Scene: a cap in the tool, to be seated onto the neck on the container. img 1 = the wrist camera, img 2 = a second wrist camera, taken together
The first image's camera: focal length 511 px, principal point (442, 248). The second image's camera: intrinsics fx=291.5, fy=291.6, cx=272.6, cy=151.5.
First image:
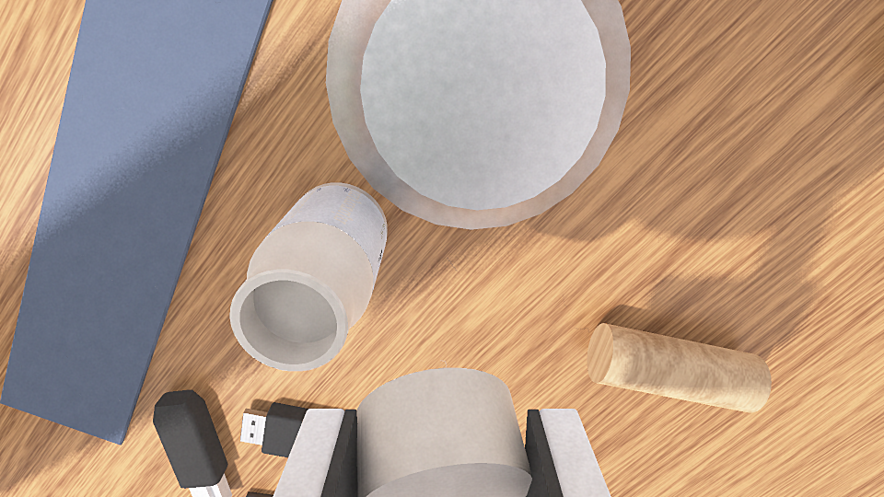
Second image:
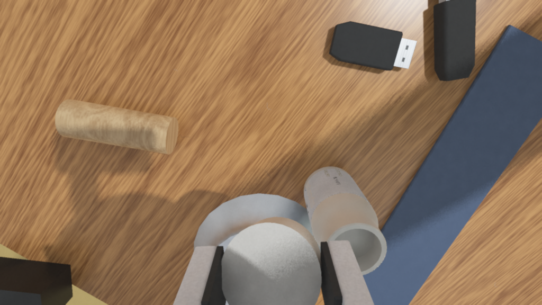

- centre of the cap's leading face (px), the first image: (434, 408)
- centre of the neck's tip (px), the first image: (288, 323)
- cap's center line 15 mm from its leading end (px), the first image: (445, 485)
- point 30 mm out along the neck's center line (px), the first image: (239, 414)
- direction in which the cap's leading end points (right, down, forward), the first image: [-0.14, -0.71, 0.69]
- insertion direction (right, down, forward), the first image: [0.00, -0.38, 0.93]
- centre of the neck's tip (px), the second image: (355, 251)
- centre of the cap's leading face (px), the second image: (277, 260)
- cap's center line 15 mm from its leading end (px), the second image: (270, 272)
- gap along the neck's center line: 16.9 mm
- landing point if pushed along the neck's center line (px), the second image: (277, 234)
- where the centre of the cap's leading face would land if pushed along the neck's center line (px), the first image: (435, 360)
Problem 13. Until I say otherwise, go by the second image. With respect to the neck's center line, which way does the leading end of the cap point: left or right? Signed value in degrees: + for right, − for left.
4
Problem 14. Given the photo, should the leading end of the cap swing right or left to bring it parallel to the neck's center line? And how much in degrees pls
left, 4°
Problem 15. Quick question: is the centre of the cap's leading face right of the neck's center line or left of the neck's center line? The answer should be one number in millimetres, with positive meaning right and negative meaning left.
-30.2
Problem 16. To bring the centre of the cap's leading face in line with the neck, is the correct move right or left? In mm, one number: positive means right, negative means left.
30.2
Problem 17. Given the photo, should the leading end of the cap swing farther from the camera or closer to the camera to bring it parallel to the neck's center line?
closer
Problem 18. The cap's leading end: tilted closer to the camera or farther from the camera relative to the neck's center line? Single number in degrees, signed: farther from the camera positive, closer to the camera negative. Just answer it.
25
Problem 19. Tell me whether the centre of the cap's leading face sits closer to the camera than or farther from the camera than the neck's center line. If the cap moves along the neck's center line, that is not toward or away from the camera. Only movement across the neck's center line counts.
closer
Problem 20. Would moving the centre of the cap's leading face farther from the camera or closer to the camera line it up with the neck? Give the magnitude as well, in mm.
farther, 15.9 mm
